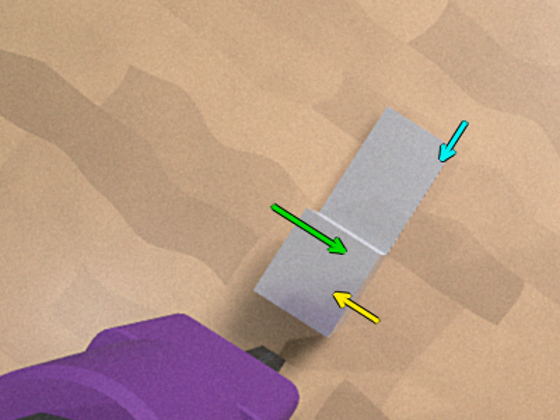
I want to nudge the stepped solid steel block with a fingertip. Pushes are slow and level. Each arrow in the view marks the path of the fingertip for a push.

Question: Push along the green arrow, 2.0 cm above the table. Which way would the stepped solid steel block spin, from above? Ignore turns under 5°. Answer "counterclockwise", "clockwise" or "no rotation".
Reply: no rotation
